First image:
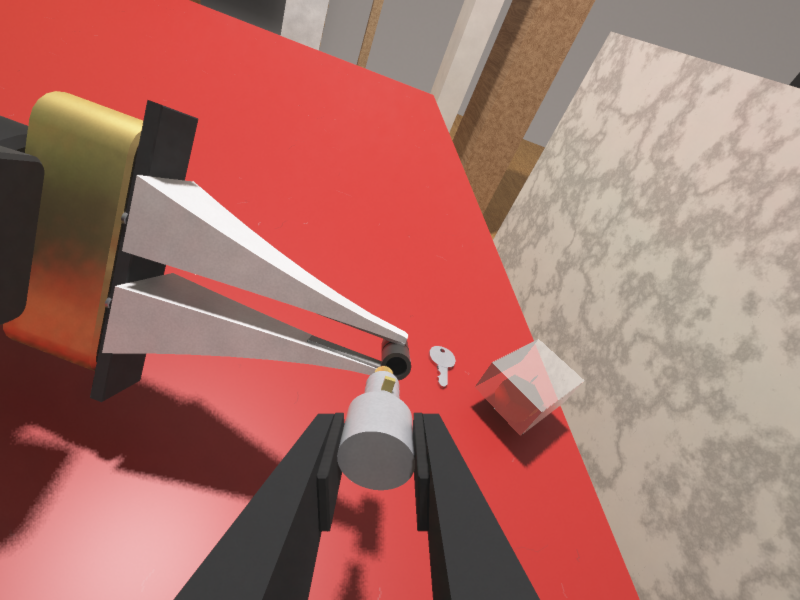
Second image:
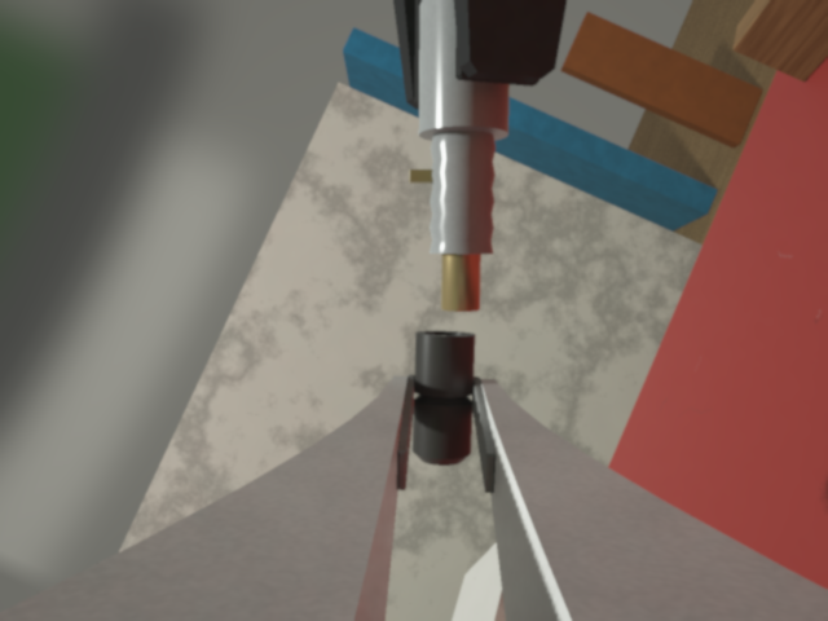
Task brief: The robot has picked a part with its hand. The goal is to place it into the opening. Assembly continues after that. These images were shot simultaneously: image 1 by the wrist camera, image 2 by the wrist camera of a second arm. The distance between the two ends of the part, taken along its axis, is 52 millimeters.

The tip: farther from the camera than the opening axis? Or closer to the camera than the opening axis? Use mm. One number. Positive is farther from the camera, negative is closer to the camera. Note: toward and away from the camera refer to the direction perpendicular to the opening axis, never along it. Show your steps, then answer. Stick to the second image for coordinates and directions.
The second image: tip at (460, 309), opening at (445, 333)
The first image: tip at (383, 374), opening at (396, 366)
Let g be the gap along the axis, d the offset away from the second image's camera, and s the offset to the right in the second image
s ≈ 2.6 mm
In the second image it looks 4.3 mm out along the axis: 1.0 g + 0.09 d = 4.3
In the first image it looks -4.8 mm across the axis (right is positive): 0.91 d - 0.42 s = -4.8
Solving: g = 4.7 mm, d = -4.1 mm
Answer: -4.1

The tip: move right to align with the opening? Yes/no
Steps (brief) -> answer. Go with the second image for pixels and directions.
Tip at (460, 309), opening at (445, 333)
Gap along the axis ≈ 4.7 mm
Pushed straight in, it lands at (459, 335)
Its miss has a component of 14.2 px right
Scale that way ≈ 5.46 px/mm
Offset = 14.2 / 5.46 = 2.6 mm
Answer: No

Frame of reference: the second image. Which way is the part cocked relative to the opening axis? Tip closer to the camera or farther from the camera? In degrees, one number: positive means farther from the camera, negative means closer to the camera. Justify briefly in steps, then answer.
Tip at (460, 309)
30 mm back along its center line: (463, 138)
If it were straight, that would be at (466, 139)
The difference has a component of 1.3 px closer to the camera
At about 1.1 px/mm, that's 1.3 / 1.1 = 1.2 mm
Its tail end leans asin(1.2 / 30) = 2° that way, so its tip points farther from the camera
Answer: 2
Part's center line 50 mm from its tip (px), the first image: (376, 456)
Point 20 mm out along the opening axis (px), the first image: (397, 392)
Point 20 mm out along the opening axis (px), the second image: (449, 225)
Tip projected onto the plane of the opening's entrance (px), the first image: (383, 369)

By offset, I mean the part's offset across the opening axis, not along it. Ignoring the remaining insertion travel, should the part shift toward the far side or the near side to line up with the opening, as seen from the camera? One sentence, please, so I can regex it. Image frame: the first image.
It should shift toward the near side.

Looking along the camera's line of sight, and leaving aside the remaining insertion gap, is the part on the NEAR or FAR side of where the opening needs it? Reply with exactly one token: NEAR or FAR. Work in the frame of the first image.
FAR

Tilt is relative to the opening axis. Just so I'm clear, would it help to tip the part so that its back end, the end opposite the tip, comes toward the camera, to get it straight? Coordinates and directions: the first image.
No
